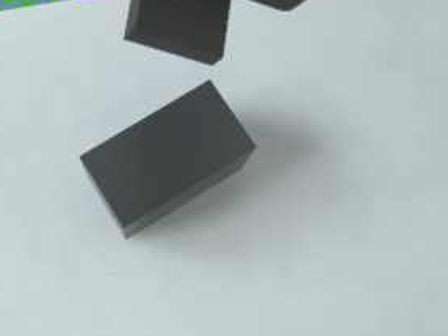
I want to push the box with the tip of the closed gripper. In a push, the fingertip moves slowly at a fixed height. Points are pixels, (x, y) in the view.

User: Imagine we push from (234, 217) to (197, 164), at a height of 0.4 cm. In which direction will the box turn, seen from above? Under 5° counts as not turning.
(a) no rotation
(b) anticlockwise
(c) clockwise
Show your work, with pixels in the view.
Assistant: In the view, it goes mostly up.
The center of mass is at (165, 163). Projected to the push's height, it's at (164, 171).
The push's line passes right of the center of mass.
Pushing up, right of the center of mass, turns it counterclockwise.
Answer: b
